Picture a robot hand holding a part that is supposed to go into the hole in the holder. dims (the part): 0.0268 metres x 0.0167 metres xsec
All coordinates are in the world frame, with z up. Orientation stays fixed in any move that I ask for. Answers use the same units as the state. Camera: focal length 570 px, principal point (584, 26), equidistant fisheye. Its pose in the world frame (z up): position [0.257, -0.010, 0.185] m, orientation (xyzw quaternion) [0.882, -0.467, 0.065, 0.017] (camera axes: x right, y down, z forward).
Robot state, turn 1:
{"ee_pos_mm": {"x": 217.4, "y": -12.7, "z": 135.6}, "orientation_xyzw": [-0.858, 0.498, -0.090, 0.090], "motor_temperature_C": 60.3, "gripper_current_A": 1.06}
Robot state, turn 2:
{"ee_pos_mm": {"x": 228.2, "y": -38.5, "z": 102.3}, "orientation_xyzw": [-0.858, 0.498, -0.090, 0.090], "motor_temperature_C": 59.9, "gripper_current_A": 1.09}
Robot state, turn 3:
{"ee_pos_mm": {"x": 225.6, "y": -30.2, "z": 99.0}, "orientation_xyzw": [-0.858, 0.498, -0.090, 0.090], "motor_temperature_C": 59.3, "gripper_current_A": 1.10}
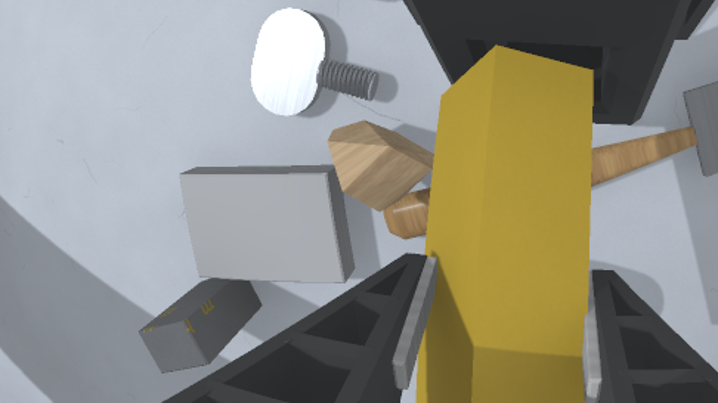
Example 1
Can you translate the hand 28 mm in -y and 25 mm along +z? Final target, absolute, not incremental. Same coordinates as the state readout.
{"x": 225.6, "y": -58.2, "z": 124.0}

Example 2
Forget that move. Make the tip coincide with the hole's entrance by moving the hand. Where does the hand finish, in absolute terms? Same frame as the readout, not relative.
{"x": 229.3, "y": -35.6, "z": 97.0}
